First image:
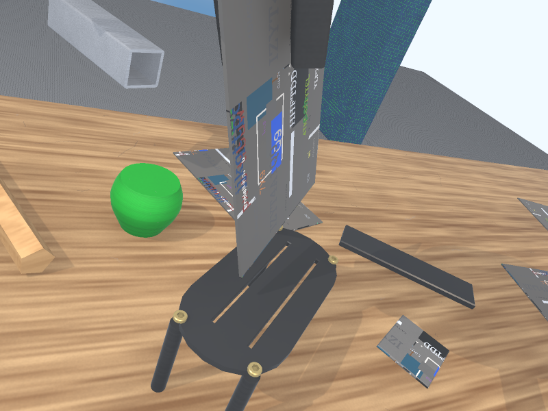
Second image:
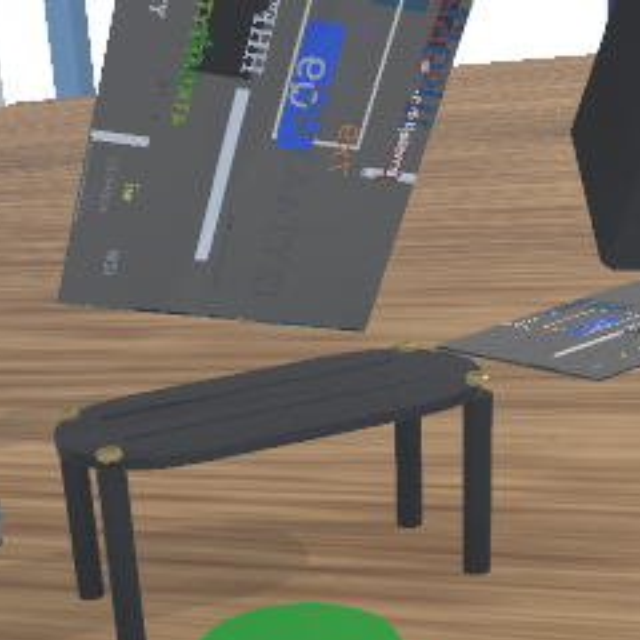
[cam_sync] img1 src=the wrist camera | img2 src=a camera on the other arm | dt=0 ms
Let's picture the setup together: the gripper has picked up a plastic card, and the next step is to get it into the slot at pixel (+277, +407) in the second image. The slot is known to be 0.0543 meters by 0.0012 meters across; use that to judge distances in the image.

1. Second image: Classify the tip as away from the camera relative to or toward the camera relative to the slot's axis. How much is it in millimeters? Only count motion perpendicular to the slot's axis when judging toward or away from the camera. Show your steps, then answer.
The second image: tip at (216, 317), slot at (277, 407)
The first image: tip at (281, 224), slot at (256, 276)
Let g be the gap along the axis, d the offset away from the second image's camera, and s the offset to the right in the second image
s ≈ -8.8 mm
In the second image it looks 14.9 mm out along the axis: 0.96 g + 0.29 d + 0.01 s = 14.9
In the first image it looks 0.9 mm across the axis (right is positive): 0.83 d - 0.56 s = 0.9
Solving: g = 17.1 mm, d = -4.9 mm
Final answer: toward, 4.9 mm
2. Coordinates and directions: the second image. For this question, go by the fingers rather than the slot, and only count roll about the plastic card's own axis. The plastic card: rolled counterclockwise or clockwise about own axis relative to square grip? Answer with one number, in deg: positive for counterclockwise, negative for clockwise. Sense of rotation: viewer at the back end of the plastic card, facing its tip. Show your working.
Across its tip, its midline runs from (65, 303) to (356, 330)
Square in the fingers, that would run from (106, 339) to (311, 299)
So it's rolled about 29° clockwise
Final answer: -29
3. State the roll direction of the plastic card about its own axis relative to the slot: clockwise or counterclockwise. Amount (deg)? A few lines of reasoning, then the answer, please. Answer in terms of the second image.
Across its tip, its midline runs from (65, 303) to (356, 330)
Matched to the slot, that would run from (65, 303) to (357, 331)
So it's rolled about 1° counterclockwise
Final answer: counterclockwise, 1°
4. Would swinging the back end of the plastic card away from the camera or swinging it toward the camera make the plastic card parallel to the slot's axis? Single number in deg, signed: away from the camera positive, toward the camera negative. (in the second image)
7
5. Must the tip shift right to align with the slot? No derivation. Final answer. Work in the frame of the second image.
yes
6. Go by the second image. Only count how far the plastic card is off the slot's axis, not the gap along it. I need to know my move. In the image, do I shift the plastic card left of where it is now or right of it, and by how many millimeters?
Right of it, 8.8 mm
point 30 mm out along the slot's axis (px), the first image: (285, 208)
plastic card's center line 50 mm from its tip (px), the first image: (284, 92)
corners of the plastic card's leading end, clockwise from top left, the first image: (311, 184), (313, 185), (244, 275), (241, 274)
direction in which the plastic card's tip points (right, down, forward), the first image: [0.00, 0.75, 0.66]
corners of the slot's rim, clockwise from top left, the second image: (129, 436), (416, 377), (419, 379), (131, 438)
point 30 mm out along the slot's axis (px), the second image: (265, 223)
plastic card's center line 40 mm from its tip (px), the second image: (285, 55)
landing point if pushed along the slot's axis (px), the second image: (224, 421)
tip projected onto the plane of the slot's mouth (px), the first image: (266, 260)
